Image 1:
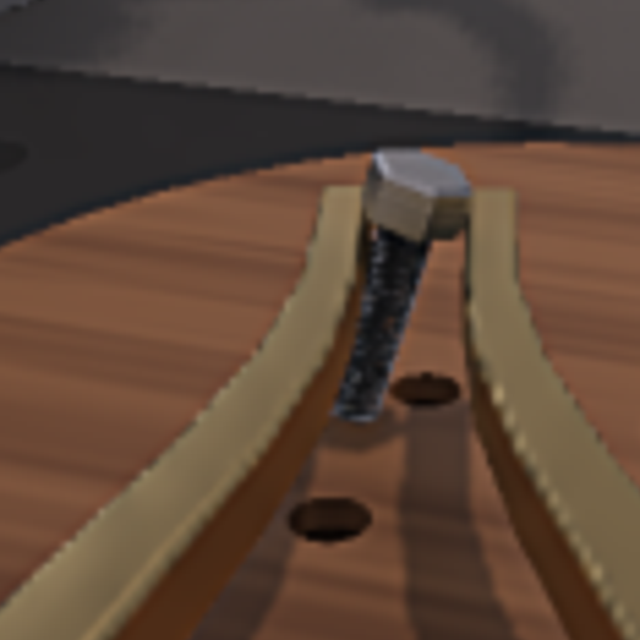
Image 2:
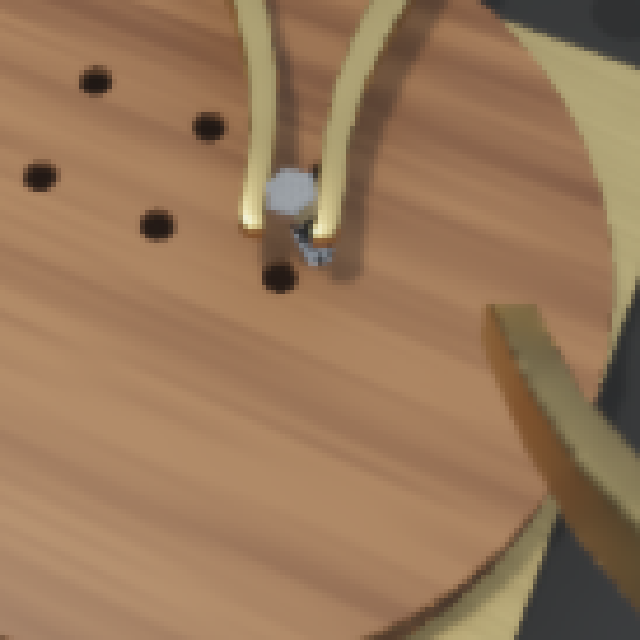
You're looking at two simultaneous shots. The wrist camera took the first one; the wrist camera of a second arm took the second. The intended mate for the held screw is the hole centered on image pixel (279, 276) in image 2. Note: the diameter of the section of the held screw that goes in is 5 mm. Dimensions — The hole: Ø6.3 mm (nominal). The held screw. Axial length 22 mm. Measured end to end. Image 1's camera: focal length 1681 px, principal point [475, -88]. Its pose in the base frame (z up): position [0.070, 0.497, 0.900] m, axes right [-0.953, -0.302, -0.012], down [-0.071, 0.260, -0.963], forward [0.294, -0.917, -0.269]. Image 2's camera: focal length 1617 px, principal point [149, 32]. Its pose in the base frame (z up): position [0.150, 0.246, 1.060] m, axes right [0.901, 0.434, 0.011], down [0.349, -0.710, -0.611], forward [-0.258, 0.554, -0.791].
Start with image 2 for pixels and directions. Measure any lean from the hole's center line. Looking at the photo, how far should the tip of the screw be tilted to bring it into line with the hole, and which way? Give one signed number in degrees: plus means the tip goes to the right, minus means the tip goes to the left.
-16°
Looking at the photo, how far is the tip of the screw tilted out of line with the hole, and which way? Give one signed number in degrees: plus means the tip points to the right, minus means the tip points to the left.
16°
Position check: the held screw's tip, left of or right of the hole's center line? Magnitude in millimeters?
Right, 6 mm
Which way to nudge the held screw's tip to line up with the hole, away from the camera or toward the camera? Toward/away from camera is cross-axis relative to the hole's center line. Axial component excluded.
Toward
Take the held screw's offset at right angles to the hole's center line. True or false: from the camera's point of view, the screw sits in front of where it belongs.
False
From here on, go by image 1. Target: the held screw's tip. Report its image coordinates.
[349, 407]
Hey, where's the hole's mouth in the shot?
[425, 390]
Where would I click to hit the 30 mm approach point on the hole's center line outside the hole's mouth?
[428, 52]
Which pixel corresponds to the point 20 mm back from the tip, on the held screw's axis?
[419, 189]
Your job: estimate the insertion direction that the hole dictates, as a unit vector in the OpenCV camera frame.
[-0.01, 0.98, 0.19]
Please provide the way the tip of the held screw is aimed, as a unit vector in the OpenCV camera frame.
[-0.29, 0.94, 0.19]
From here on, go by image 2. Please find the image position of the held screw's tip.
[319, 252]
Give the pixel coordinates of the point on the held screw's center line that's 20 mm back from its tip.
[291, 195]
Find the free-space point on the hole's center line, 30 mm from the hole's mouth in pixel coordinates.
[288, 192]
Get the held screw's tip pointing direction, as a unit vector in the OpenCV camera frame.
[0.30, 0.56, 0.77]
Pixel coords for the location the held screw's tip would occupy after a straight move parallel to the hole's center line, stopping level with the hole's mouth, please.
[319, 254]
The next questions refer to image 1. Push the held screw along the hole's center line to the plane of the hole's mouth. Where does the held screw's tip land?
[349, 416]
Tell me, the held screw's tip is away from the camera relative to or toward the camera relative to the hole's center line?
Toward
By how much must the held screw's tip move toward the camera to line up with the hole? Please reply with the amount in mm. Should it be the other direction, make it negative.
-5
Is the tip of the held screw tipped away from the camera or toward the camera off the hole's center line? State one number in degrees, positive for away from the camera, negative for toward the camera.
1
